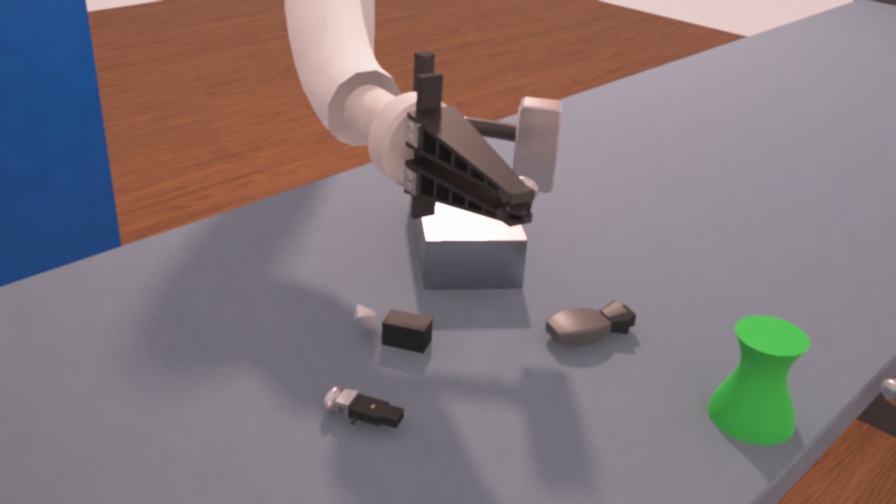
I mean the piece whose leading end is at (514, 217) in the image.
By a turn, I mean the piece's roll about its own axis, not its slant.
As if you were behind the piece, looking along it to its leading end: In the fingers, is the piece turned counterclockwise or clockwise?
counterclockwise
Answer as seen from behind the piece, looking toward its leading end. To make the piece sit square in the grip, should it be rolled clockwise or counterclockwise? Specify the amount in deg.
clockwise, 7°
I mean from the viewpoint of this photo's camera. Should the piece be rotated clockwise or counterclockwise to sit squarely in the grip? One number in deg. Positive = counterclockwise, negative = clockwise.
7
